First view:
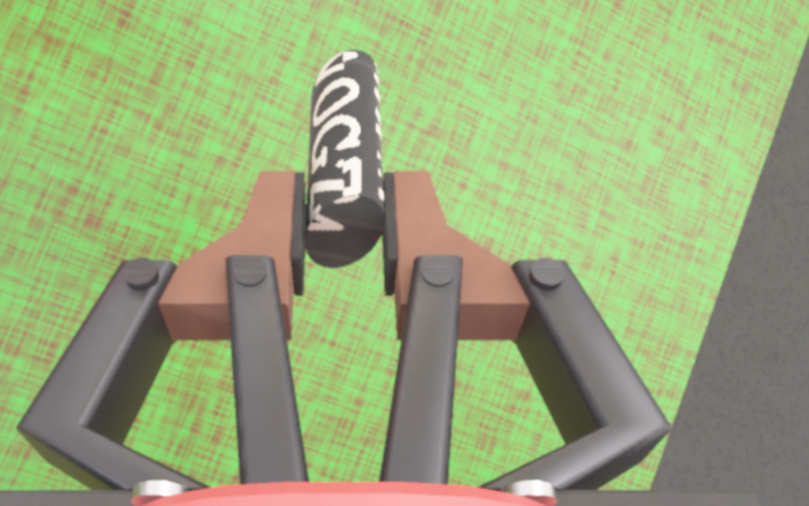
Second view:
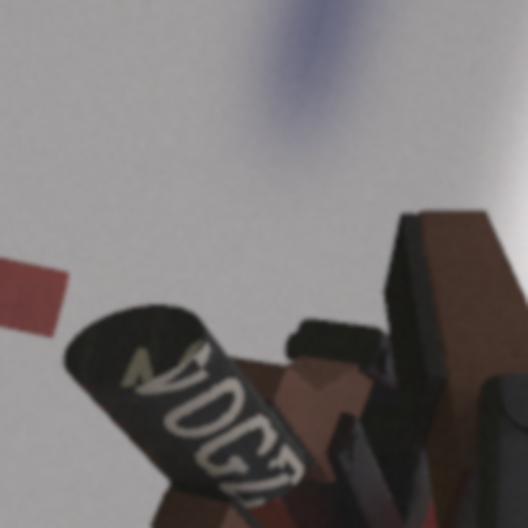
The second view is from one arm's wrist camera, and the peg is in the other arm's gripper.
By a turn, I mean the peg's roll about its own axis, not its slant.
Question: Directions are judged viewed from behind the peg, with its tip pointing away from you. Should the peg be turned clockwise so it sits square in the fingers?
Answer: No
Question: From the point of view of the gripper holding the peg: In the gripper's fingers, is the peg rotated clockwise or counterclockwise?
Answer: Clockwise
